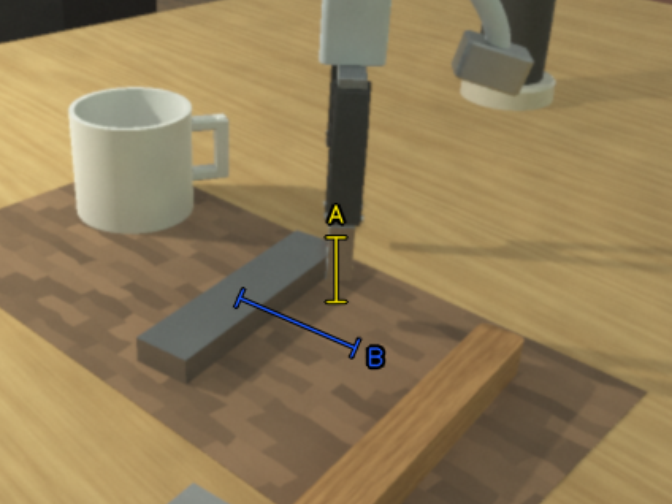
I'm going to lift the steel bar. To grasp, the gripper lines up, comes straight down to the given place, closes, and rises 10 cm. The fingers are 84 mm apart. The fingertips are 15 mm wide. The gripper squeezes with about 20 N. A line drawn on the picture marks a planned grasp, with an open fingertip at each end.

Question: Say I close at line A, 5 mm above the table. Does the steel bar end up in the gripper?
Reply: No
